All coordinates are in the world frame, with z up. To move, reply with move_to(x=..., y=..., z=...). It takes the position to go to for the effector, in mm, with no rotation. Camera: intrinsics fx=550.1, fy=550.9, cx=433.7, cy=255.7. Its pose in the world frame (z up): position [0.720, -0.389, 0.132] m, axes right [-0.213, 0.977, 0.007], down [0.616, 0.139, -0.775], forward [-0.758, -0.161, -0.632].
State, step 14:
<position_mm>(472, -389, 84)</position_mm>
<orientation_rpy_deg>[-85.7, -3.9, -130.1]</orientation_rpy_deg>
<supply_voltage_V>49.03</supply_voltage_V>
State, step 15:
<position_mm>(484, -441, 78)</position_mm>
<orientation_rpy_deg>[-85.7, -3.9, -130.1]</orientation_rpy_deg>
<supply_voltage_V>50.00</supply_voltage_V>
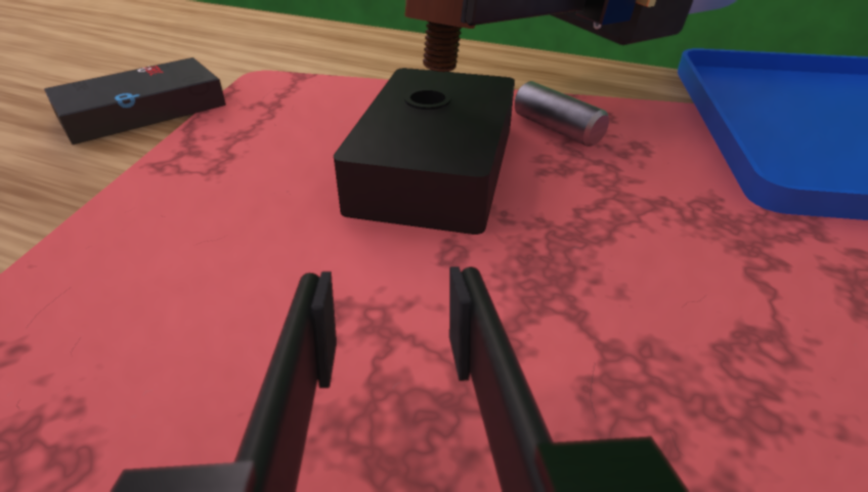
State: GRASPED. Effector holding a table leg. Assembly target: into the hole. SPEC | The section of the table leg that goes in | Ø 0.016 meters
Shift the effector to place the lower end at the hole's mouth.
move_to(x=488, y=-445, z=64)

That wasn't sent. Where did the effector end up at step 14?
(472, -389, 84)

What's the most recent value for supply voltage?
50.00 V

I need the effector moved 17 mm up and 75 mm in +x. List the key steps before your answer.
Now at (484, -441, 78)
Move by (75, 0, 17)
x: 484 + 75 = 559
y: -441 + 0 = -441
z: 78 + 17 = 95
Answer: move_to(x=559, y=-441, z=95)
